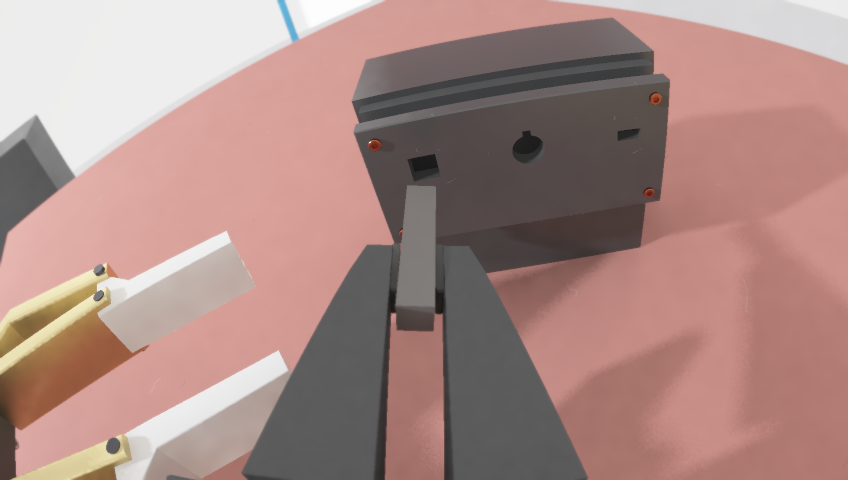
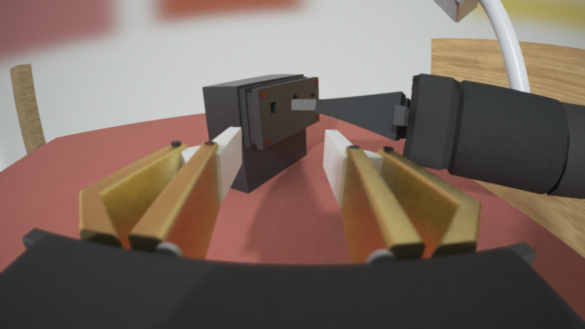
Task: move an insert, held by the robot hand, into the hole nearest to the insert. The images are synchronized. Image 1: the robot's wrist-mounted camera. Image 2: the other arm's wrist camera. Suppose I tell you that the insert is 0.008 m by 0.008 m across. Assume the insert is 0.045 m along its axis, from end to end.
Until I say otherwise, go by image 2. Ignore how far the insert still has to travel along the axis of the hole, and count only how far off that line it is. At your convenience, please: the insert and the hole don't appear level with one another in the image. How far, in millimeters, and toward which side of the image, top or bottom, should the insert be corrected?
Toward the bottom, 2.9 mm
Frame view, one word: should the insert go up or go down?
down
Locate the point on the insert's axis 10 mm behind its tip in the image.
[305, 105]
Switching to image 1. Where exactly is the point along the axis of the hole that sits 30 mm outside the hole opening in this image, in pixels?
[423, 229]
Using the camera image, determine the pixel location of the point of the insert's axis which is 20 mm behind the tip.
[418, 242]
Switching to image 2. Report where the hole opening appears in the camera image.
[273, 107]
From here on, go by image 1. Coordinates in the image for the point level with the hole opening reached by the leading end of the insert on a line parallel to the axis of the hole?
[422, 160]
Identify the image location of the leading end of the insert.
[421, 197]
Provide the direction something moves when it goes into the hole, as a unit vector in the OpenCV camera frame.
[0.01, -0.67, 0.74]
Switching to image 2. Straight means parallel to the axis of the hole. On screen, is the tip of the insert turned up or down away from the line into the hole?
down
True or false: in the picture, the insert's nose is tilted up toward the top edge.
False
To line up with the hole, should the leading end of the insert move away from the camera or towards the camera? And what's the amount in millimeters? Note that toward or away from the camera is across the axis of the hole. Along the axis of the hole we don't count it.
0.6 mm away
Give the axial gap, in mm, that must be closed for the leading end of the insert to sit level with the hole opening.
19.7 mm
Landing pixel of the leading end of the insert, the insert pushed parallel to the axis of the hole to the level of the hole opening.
[273, 103]
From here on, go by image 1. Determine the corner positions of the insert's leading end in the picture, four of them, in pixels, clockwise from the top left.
[407, 185], [435, 186], [434, 209], [407, 208]
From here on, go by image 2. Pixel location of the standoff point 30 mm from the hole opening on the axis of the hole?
[306, 109]
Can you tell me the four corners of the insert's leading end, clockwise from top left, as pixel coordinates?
[291, 99], [297, 100], [296, 110], [291, 110]
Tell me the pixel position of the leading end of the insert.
[294, 105]
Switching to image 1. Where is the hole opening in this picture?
[424, 168]
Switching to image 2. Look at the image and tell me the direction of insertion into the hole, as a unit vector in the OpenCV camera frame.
[-0.84, -0.16, 0.51]
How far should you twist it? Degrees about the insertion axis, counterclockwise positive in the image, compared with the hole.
+14
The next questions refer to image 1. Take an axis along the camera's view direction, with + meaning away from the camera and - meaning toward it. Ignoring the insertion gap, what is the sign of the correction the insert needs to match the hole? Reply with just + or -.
+
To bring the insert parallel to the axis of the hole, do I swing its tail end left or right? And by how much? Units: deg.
1° right
